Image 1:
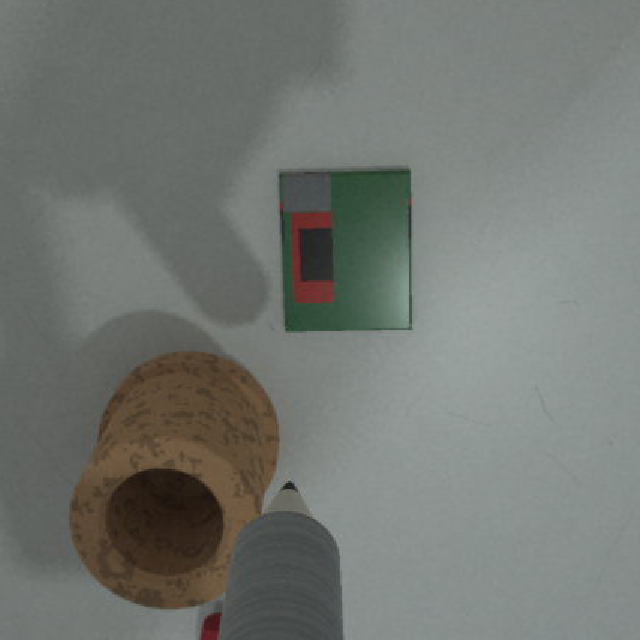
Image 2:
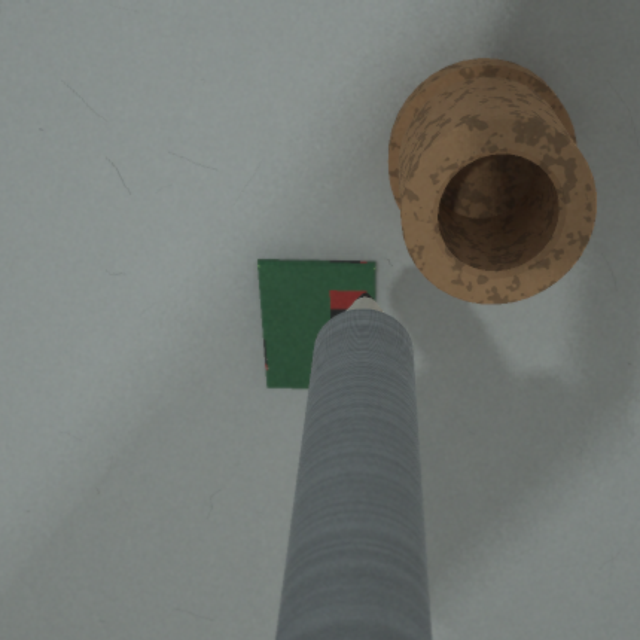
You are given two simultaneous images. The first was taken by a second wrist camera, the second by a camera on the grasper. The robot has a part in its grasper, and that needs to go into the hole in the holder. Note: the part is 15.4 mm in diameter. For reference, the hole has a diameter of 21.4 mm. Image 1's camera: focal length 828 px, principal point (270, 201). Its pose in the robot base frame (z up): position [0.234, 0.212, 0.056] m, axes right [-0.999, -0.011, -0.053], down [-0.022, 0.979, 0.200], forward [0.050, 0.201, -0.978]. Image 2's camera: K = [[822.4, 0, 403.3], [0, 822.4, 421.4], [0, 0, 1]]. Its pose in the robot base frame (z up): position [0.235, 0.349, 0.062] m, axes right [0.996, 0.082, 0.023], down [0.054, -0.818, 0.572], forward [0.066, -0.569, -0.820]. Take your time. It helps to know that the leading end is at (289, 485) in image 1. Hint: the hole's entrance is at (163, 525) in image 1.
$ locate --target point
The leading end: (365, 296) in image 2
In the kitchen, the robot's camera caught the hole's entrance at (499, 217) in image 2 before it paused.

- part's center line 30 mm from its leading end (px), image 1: (282, 610)
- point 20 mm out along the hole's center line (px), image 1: (140, 601)
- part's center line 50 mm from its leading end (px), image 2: (359, 475)
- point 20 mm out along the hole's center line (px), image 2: (514, 264)
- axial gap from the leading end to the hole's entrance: 7.4 mm
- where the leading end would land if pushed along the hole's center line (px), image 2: (366, 278)
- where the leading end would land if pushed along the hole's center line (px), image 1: (291, 462)

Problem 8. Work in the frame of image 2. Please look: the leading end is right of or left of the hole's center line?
left

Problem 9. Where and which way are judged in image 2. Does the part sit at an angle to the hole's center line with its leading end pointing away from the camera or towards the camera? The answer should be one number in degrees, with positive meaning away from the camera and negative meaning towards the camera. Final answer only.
0

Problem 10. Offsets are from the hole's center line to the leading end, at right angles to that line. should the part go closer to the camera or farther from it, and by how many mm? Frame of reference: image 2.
closer to the camera, 8.0 mm

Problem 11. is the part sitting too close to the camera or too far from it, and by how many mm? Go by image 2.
too far from the camera, 8.0 mm
